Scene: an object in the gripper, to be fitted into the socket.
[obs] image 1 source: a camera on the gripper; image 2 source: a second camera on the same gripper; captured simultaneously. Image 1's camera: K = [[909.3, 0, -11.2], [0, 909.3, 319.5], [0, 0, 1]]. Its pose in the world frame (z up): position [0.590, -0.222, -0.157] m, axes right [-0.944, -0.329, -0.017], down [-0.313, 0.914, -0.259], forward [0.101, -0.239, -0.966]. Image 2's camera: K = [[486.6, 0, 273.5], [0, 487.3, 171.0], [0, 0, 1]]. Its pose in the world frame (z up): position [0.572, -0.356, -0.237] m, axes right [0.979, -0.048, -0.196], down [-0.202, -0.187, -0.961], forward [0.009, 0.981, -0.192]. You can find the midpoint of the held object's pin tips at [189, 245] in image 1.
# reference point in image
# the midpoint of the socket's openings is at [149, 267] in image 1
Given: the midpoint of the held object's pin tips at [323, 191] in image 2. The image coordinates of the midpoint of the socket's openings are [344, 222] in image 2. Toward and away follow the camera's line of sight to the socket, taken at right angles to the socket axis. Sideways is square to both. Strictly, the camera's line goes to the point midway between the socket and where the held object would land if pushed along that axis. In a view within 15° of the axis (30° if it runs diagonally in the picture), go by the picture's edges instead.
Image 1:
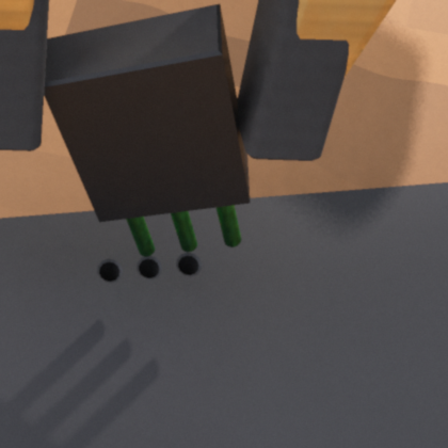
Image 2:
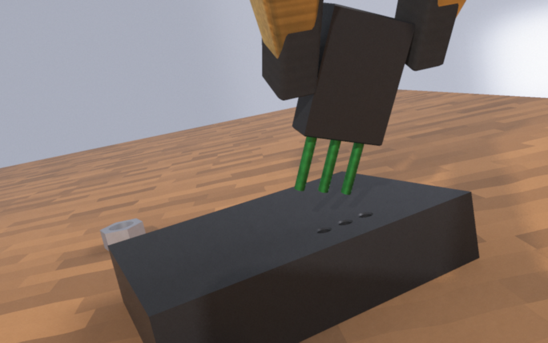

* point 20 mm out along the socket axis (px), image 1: [177, 208]

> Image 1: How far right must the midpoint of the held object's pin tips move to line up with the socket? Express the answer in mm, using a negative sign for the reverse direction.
-3

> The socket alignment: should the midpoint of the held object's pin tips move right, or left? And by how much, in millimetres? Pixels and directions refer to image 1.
3 mm left

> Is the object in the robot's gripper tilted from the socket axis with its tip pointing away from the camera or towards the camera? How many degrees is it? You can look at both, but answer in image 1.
3 deg towards

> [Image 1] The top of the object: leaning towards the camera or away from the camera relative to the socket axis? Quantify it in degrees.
3 deg away
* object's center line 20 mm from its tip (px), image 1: [157, 139]

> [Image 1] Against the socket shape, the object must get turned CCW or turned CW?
CCW

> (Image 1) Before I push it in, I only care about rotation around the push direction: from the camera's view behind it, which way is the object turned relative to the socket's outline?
Clockwise
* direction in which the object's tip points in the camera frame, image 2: [-0.21, 0.93, 0.29]
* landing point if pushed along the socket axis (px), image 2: [329, 228]
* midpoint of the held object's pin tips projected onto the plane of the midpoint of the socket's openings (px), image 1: [177, 265]
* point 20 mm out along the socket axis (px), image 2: [327, 124]

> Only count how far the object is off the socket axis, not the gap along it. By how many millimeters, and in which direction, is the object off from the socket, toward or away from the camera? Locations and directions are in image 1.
2 mm away from the camera
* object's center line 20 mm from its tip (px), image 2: [348, 89]
